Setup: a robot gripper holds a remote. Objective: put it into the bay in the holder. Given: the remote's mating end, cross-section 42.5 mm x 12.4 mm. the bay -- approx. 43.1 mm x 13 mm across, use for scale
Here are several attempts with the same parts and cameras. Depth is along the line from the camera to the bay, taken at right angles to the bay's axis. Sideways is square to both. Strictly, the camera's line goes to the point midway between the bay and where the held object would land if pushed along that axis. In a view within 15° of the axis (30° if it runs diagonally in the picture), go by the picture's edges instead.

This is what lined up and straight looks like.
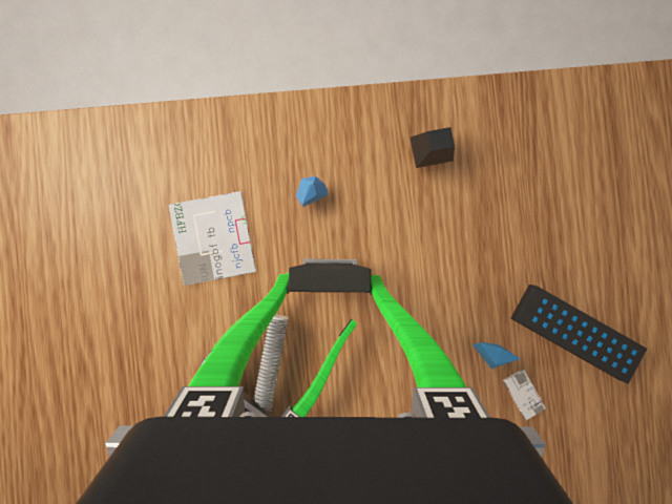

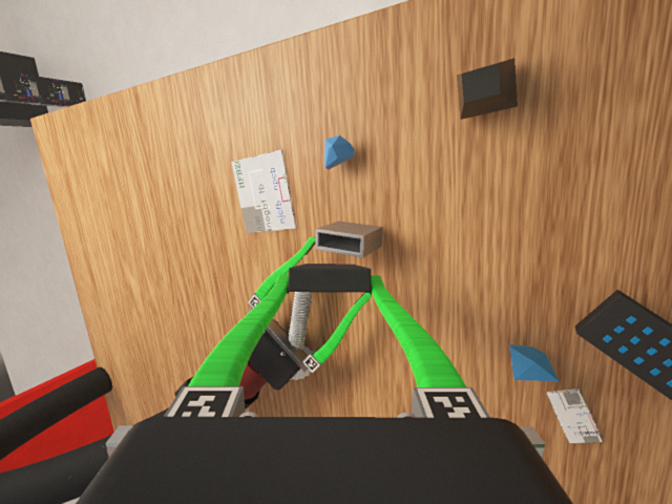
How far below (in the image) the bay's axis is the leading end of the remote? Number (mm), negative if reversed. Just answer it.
18.8

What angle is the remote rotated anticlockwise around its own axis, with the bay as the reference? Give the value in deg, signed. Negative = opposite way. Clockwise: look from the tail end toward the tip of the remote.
5

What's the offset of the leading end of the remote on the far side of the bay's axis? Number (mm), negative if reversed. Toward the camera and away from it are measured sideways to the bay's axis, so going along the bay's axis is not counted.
12.9

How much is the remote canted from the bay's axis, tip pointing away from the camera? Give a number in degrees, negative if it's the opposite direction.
34

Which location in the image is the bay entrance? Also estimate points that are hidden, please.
[338, 242]

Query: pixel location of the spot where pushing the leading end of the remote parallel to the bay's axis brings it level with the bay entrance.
[337, 266]

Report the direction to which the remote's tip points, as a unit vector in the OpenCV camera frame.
[-0.02, 0.02, 1.00]

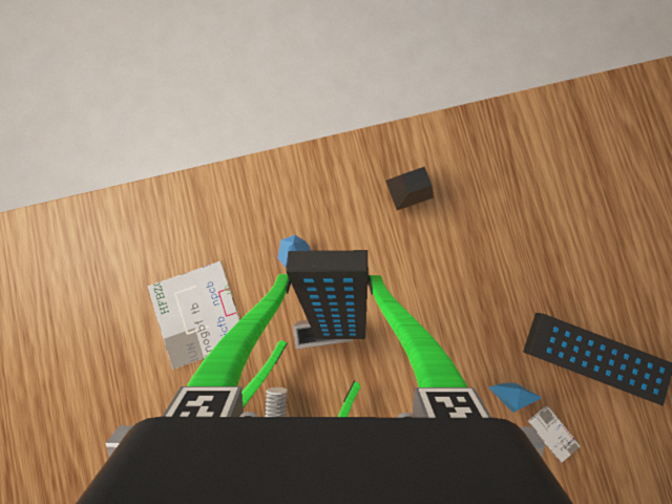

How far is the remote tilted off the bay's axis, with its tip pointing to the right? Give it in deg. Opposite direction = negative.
4

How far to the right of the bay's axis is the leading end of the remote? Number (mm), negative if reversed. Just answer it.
15.8

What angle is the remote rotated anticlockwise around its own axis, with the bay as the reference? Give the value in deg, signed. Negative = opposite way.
-8

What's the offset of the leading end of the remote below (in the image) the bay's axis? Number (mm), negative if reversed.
-2.1

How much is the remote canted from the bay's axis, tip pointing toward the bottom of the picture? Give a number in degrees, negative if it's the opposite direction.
23

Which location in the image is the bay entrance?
[322, 333]

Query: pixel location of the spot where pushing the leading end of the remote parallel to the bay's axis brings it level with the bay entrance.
[340, 331]

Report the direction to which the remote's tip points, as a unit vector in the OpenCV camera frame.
[0.06, 0.48, 0.88]

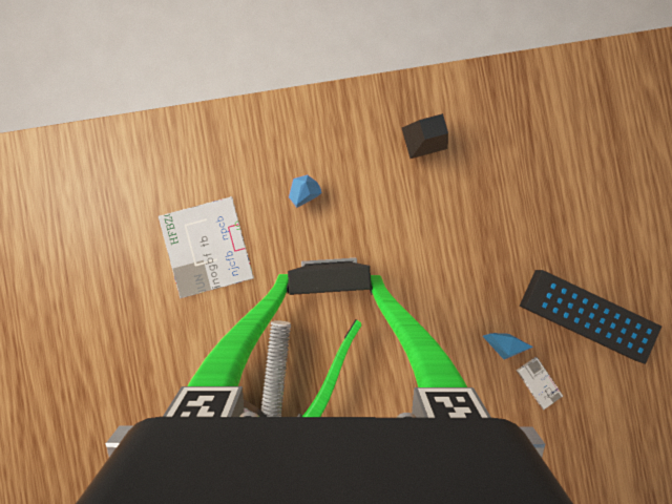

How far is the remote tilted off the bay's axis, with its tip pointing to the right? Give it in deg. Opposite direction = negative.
0

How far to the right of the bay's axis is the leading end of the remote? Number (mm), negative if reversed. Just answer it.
0.1

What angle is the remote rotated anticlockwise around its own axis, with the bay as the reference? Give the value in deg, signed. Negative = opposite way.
0

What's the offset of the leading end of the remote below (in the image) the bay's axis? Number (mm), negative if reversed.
-0.1

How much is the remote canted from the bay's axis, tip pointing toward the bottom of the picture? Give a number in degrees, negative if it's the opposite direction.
0

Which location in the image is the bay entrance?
[329, 270]

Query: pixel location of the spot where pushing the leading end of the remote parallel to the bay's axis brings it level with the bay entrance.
[329, 270]

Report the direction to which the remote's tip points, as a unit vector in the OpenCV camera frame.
[-0.02, 0.02, 1.00]

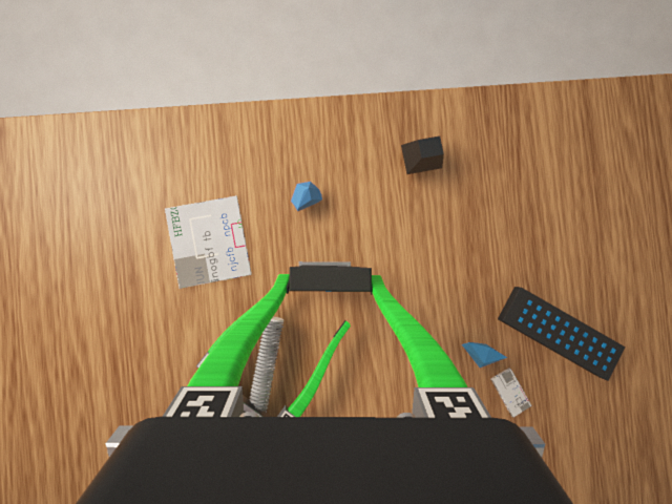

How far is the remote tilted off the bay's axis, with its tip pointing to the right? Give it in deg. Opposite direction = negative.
0

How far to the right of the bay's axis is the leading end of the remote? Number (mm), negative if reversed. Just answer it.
0.0

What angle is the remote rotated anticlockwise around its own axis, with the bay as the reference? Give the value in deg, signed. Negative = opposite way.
0

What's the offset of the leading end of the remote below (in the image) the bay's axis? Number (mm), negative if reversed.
-0.2

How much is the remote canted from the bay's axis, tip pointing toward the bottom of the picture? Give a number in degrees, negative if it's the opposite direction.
0

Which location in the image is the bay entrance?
[324, 272]

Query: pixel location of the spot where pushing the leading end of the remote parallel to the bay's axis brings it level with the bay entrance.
[324, 272]

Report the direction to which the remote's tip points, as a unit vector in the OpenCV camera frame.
[-0.05, 0.03, 1.00]

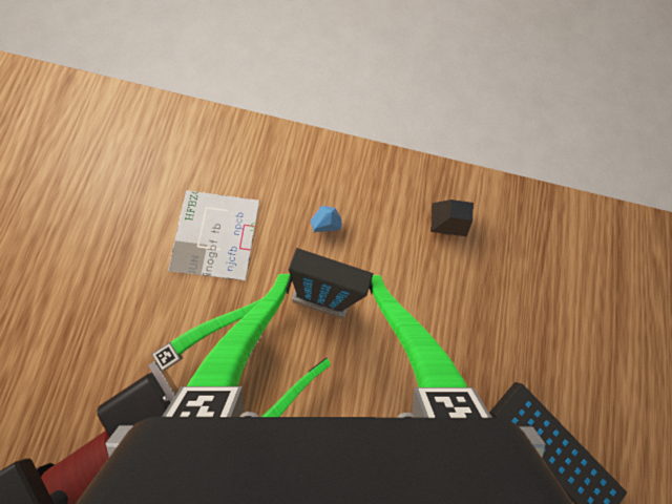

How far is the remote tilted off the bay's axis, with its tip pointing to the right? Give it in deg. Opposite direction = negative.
1

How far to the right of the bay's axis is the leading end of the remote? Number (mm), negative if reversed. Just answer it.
0.0

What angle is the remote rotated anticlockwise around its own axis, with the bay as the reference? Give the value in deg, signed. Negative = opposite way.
0

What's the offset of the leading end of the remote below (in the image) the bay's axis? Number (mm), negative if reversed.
0.0

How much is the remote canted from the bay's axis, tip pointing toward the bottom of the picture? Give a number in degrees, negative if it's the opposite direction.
0

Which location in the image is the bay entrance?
[321, 297]

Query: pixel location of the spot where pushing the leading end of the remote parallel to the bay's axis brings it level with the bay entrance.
[321, 297]

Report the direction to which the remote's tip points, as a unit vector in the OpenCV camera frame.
[-0.08, 0.22, 0.97]

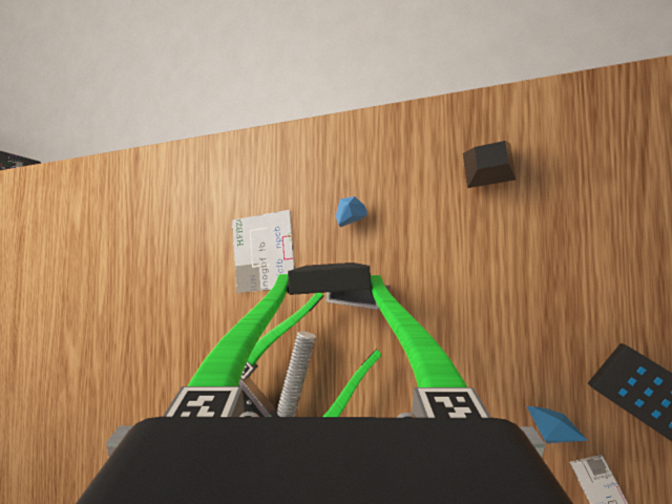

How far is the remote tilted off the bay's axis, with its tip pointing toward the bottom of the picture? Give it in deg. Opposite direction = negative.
-4

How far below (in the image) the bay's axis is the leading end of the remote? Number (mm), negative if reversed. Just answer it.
-23.1

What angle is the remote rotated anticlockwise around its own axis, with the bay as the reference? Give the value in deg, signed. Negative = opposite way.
9

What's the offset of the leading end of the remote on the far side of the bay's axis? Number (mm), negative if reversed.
17.2

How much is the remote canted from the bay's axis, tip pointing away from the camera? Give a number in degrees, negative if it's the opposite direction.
21

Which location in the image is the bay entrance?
[352, 294]

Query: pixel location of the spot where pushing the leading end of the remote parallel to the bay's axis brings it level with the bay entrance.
[332, 270]

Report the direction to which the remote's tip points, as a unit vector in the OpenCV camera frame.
[-0.02, 0.02, 1.00]

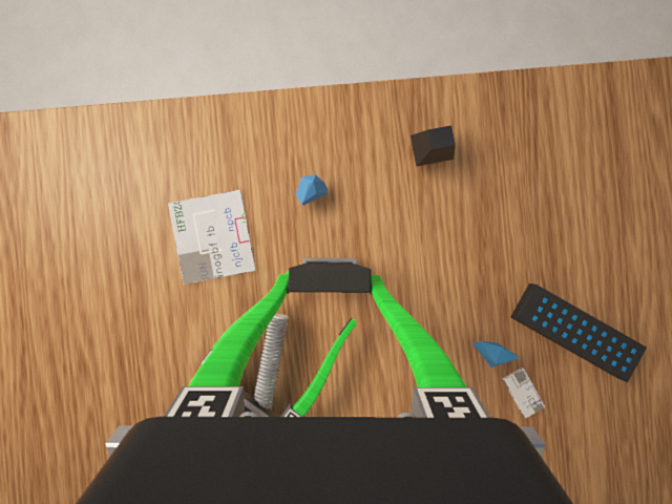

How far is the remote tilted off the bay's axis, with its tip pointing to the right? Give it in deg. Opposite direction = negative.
0

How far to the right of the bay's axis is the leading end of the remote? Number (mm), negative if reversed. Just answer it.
0.1

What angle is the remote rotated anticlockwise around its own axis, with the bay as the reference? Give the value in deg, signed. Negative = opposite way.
0

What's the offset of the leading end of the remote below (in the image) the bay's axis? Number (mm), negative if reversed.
0.1

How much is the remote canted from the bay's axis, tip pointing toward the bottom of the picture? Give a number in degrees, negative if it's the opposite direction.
0

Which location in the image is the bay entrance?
[329, 269]

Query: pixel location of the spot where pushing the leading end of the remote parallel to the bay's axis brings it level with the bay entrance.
[329, 269]

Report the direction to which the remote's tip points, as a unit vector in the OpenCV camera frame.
[-0.02, 0.01, 1.00]
